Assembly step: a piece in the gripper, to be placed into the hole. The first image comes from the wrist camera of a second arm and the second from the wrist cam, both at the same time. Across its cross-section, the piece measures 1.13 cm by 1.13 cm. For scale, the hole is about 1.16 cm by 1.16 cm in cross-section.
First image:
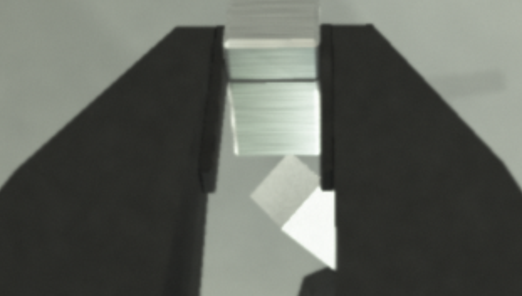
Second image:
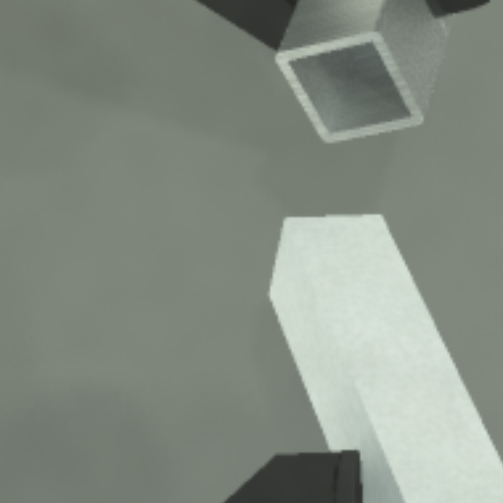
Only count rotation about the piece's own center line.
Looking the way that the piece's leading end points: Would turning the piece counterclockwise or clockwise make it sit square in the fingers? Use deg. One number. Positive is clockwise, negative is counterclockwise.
-19

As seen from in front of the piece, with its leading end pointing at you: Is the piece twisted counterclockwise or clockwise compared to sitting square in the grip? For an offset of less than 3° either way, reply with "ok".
Counterclockwise

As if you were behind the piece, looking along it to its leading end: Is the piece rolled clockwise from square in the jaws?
Yes
